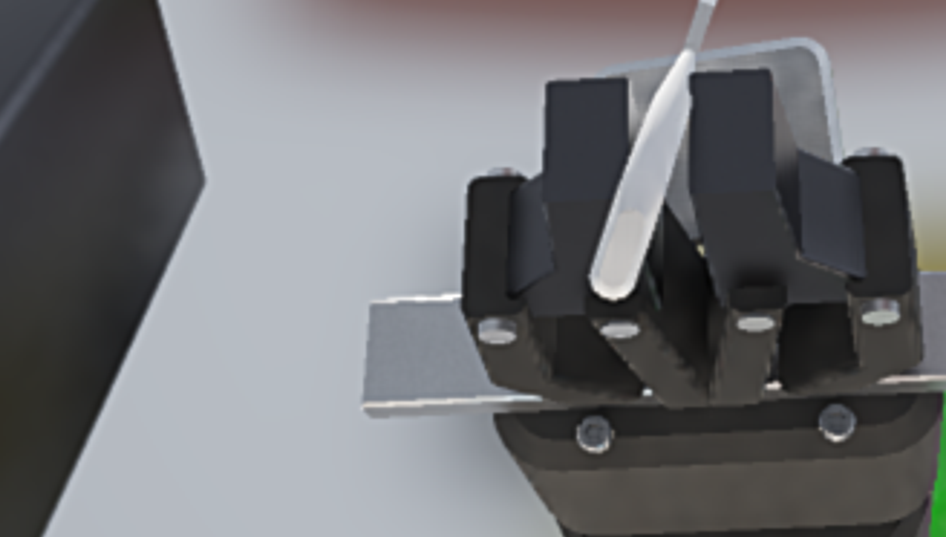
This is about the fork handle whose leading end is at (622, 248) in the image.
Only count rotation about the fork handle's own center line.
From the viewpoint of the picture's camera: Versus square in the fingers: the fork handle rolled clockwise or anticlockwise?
Clockwise
